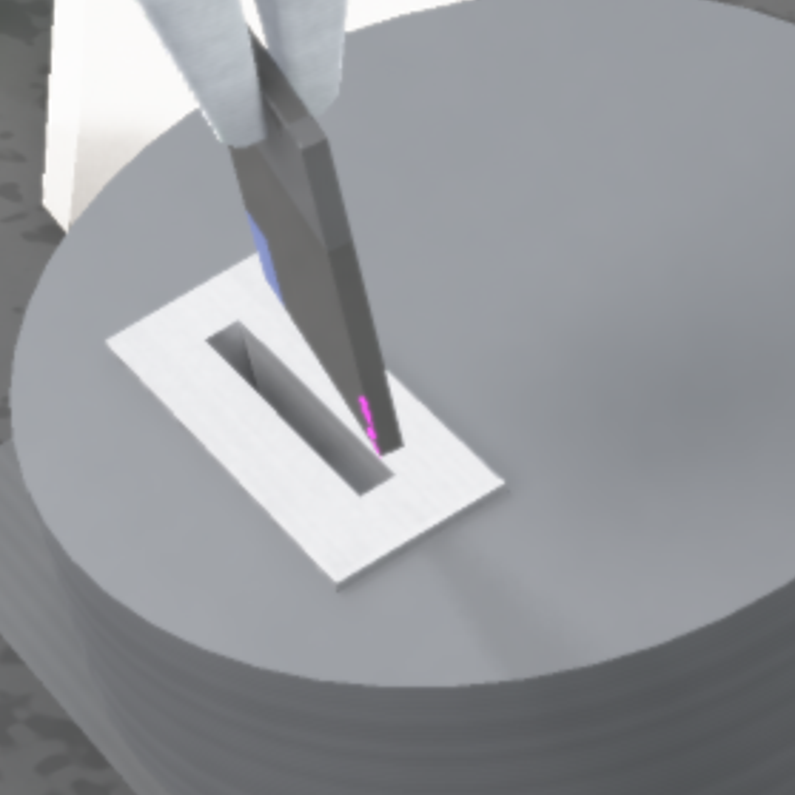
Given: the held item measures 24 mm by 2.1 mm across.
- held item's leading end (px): (333, 362)
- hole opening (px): (297, 406)
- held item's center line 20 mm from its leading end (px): (283, 173)
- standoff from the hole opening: 17.6 mm
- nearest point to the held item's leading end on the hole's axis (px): (258, 253)
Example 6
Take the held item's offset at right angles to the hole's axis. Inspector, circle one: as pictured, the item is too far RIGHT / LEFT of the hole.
Right
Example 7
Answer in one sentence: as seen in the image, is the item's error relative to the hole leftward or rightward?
Its error is rightward.
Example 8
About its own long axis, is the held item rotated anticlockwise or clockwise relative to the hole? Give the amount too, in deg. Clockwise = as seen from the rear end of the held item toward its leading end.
9° clockwise
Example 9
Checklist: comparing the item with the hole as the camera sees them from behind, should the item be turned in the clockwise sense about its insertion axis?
No
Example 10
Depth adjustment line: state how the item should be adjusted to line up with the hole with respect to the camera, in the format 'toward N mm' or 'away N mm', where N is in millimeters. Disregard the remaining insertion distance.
away 14.9 mm
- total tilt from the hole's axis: 1°
